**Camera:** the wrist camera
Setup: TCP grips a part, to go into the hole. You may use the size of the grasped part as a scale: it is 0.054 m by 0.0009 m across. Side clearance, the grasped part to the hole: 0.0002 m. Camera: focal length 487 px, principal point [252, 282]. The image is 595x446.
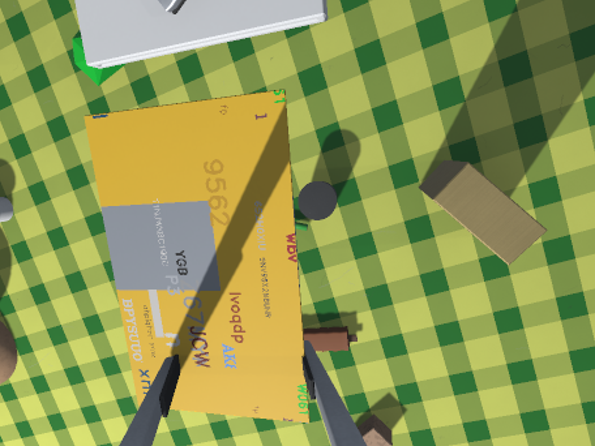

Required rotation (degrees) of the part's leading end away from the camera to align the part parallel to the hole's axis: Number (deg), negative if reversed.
3
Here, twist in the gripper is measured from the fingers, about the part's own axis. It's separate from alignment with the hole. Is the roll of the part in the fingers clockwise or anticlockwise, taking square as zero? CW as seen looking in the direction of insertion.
Anticlockwise
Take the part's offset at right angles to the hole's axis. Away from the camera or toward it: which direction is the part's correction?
Toward the camera.
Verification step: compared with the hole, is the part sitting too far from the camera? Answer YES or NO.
YES
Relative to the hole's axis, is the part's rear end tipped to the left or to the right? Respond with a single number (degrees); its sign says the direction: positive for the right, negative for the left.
-1
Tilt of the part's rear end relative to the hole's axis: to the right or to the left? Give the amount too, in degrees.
1 degree left
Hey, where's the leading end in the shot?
[177, 103]
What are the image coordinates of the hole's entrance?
[200, 44]
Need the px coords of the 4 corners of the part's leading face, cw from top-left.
[88, 115], [278, 89], [279, 89], [90, 115]
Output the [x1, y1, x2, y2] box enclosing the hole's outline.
[102, 20, 311, 65]
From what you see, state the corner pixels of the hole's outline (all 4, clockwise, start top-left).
[102, 64], [310, 20], [311, 21], [105, 65]
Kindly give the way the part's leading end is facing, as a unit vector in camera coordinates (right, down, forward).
[-0.10, -0.95, -0.29]
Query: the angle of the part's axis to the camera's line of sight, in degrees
86
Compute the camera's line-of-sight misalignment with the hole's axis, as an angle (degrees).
77
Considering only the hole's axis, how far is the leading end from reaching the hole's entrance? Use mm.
12 mm
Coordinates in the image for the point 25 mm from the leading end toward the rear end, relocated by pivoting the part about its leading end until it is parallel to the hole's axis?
[192, 206]
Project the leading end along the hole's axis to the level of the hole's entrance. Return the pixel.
[169, 51]
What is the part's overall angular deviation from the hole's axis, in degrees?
3
